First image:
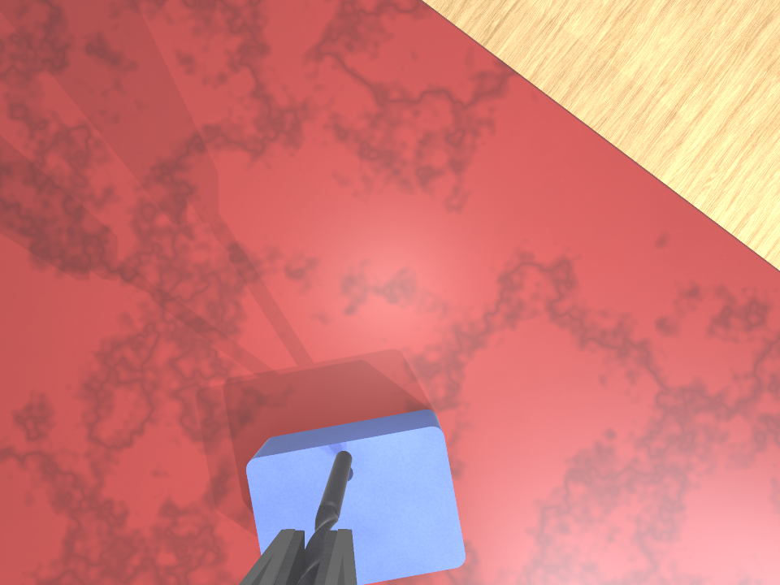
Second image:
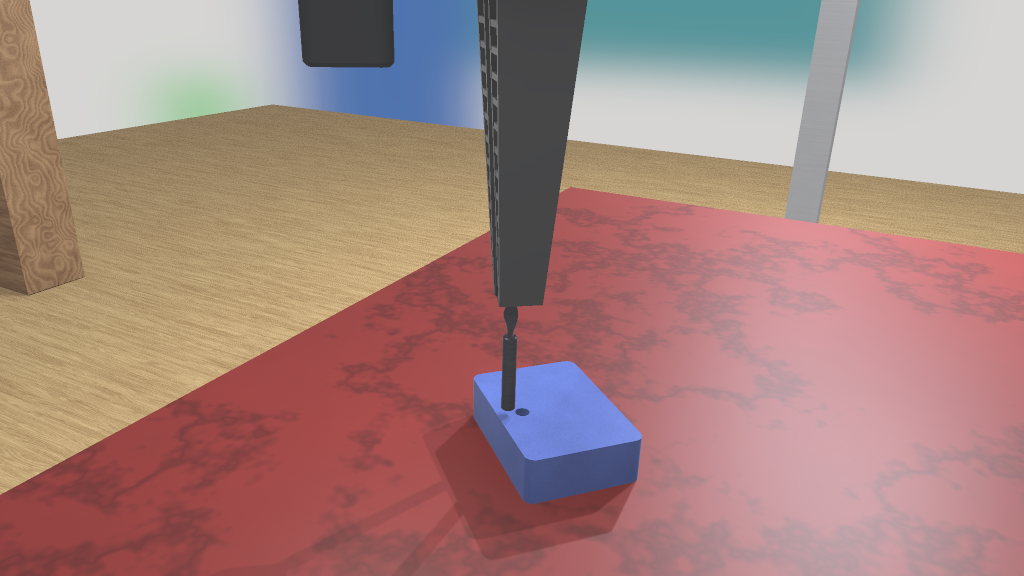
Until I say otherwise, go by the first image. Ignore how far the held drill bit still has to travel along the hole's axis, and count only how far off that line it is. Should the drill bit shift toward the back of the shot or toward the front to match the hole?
Toward the back
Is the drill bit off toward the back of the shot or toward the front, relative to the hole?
Toward the front
